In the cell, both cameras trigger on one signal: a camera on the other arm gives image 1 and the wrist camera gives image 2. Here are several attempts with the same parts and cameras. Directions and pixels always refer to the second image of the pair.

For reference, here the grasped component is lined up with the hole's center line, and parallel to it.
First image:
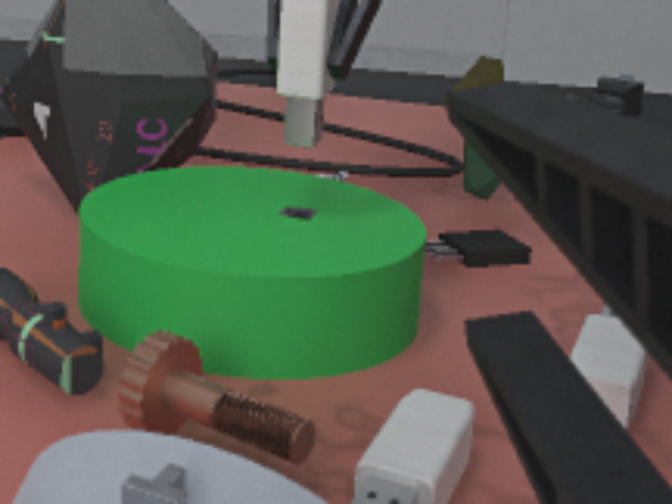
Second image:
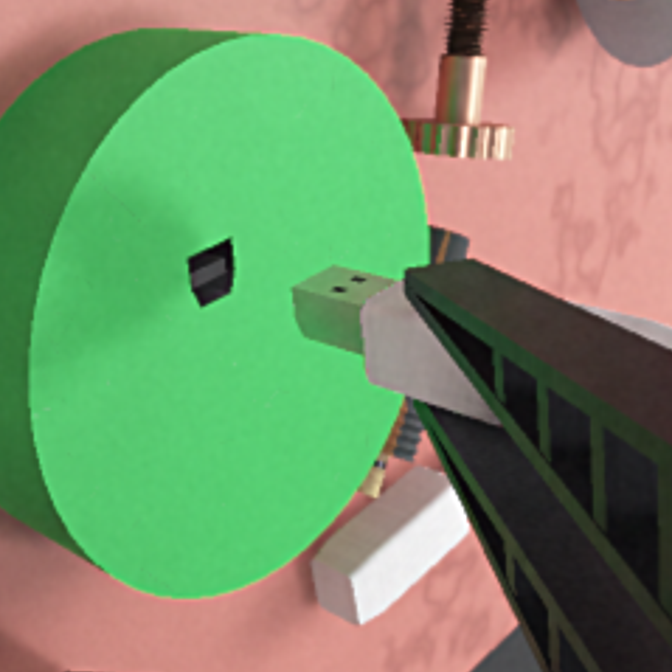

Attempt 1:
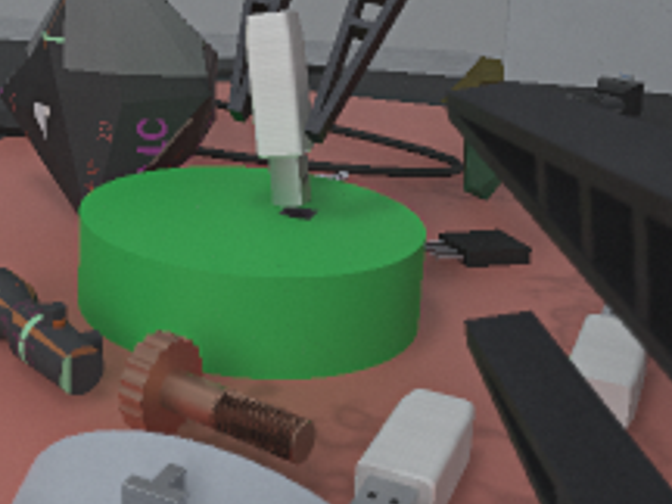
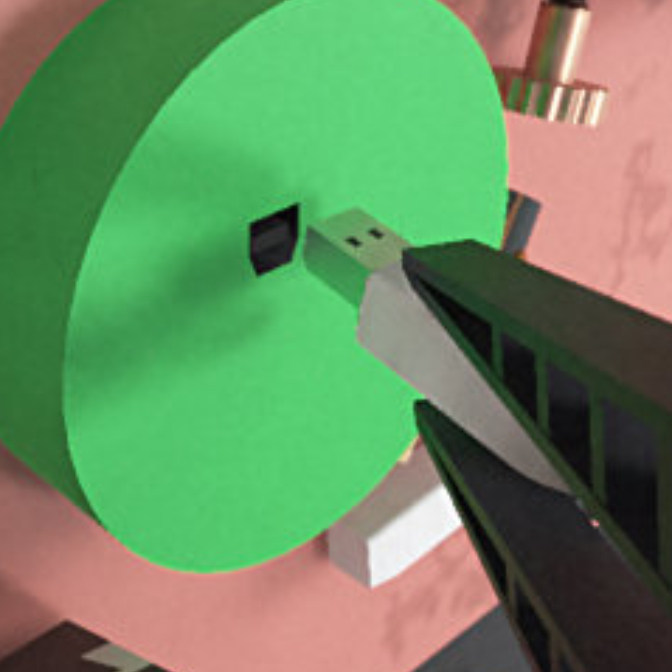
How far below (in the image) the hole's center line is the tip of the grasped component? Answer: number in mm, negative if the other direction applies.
-2.9
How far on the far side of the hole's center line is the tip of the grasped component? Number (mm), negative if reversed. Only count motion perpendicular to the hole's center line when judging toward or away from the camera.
4.4

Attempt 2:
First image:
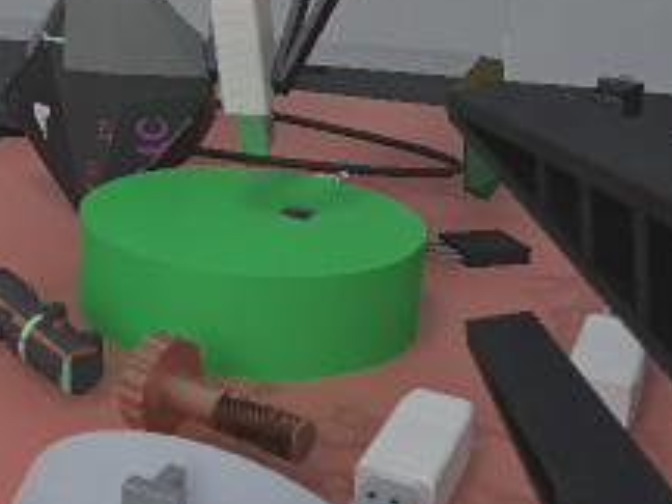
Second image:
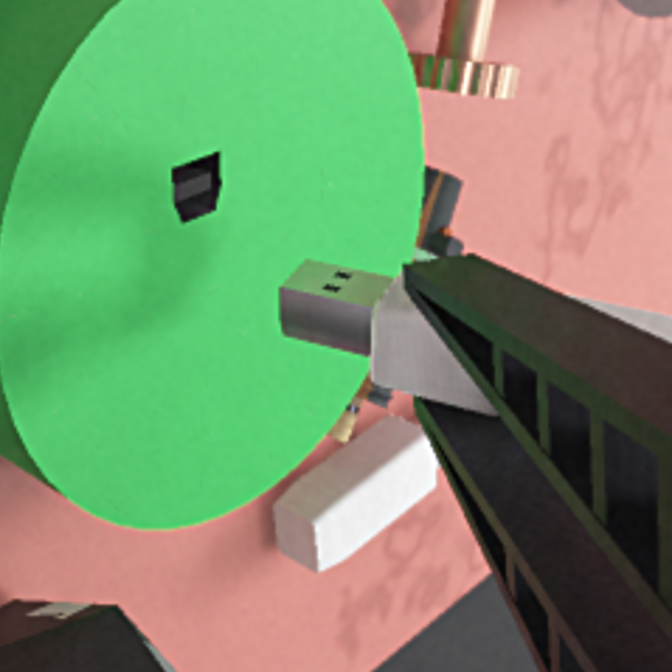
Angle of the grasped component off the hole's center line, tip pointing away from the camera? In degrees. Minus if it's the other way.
-17
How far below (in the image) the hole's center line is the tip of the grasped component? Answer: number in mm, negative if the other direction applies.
9.3
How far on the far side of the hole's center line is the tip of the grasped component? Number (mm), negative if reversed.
5.6
